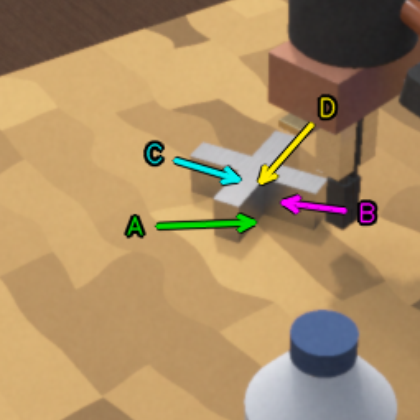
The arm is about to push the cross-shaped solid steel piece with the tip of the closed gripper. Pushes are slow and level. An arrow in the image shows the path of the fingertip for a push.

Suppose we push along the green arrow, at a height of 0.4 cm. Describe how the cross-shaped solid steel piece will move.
It slides, and turns counterclockwise by about 30° (seen from above).
